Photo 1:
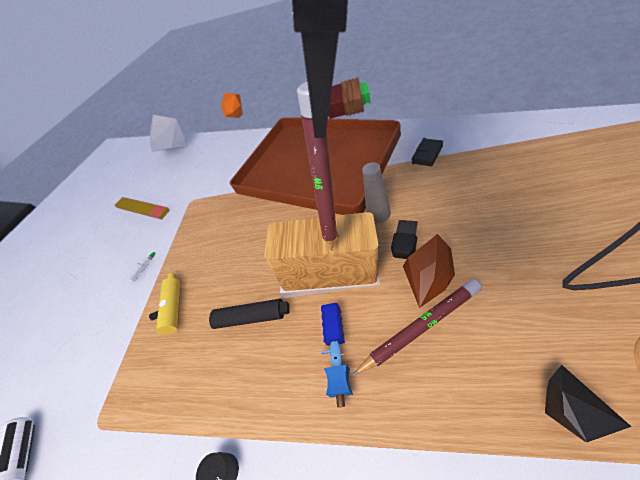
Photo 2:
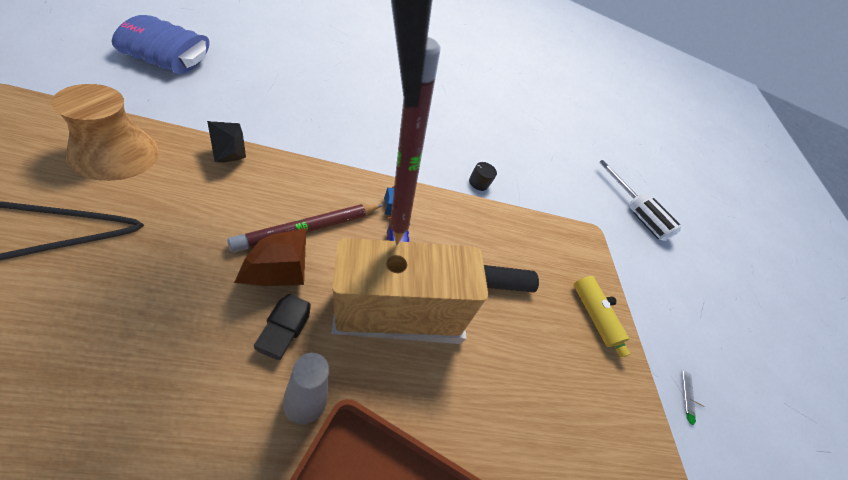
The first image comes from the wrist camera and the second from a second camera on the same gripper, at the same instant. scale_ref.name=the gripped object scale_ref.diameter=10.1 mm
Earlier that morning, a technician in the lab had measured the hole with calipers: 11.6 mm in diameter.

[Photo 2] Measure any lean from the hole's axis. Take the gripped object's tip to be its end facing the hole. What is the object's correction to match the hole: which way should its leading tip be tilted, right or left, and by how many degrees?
Left, 2 degrees
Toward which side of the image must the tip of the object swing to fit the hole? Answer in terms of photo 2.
Left
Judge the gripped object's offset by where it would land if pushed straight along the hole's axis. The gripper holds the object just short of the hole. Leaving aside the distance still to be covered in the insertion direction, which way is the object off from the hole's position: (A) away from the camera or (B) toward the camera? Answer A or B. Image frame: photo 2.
A
